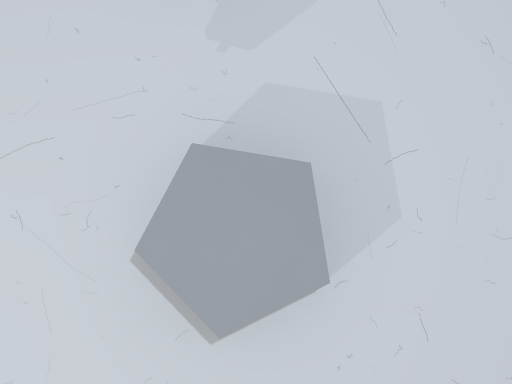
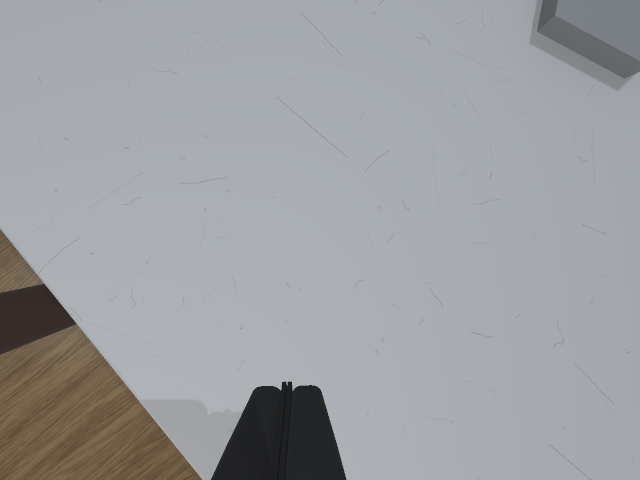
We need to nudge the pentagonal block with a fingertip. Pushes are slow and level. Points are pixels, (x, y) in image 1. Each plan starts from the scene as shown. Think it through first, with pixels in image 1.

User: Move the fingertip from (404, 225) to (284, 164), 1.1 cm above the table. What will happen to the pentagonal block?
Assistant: Center of mass: (238, 235)
Looking along the push, its line passes 3.1 cm right of the center of mass.
Pushing on the right turns it counterclockwise.
Answer: It slides, and turns counterclockwise by about 30° (seen from above).

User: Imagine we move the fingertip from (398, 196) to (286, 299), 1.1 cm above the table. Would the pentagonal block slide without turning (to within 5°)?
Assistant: Center of mass: (238, 235)
Looking along the push, its line passes 2.9 cm left of the center of mass.
Pushing on the left turns it clockwise.
Answer: No.

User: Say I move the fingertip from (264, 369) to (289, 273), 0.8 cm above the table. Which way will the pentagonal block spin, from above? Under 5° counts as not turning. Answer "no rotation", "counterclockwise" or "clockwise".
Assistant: Center of mass: (238, 235)
Looking along the push, its line passes 2.2 cm right of the center of mass.
Pushing on the right turns it counterclockwise.
Answer: counterclockwise

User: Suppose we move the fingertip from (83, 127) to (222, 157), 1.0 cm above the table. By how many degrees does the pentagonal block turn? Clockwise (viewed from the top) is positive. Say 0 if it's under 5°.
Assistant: Center of mass: (238, 235)
Looking along the push, its line passes 2.7 cm left of the center of mass.
Pushing on the left turns it clockwise.
Answer: 21

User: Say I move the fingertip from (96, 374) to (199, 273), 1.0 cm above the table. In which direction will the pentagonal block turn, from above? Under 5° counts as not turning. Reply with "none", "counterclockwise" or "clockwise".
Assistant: Center of mass: (238, 235)
The line of the push goes through the center of mass.
That leaves almost no lever to turn it.
Answer: none
